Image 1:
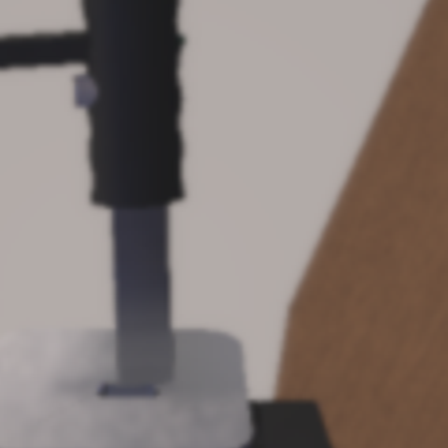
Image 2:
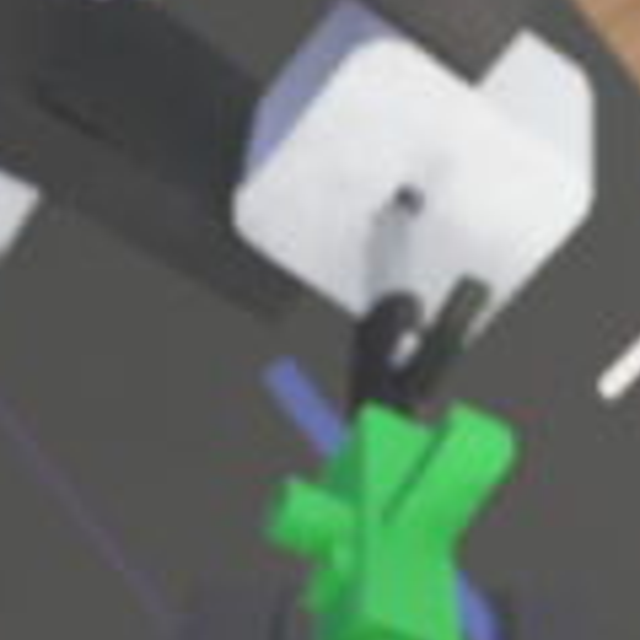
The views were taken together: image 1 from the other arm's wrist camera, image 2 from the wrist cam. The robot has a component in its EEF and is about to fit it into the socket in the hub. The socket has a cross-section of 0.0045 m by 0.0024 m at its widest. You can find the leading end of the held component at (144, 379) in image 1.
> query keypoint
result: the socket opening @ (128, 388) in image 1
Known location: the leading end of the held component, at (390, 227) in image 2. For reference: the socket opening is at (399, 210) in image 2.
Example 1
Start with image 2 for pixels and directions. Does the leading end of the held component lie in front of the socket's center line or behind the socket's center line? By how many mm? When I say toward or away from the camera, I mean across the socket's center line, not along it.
Behind, 1.1 mm
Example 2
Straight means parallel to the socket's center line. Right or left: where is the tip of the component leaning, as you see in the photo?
left
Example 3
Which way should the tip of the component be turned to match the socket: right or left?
Right
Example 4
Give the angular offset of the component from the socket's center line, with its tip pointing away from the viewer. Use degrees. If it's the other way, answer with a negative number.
0
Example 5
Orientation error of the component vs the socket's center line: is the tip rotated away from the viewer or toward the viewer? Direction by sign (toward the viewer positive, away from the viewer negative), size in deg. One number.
0
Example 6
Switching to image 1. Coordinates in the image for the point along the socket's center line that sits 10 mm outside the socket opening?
(127, 267)
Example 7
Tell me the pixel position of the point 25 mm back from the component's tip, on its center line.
(132, 55)
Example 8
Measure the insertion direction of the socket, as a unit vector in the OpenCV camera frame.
[0.01, 0.91, 0.41]
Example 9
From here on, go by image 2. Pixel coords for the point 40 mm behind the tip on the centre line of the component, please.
(384, 553)
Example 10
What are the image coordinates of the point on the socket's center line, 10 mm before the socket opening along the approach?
(390, 279)
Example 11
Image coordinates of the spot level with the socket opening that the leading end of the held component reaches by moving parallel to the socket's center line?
(390, 222)
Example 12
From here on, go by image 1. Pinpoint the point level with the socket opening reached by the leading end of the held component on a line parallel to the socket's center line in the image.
(144, 388)
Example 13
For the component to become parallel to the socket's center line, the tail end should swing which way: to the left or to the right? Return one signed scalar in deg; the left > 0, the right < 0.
-2
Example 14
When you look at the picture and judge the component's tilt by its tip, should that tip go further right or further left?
The tip should go further left.
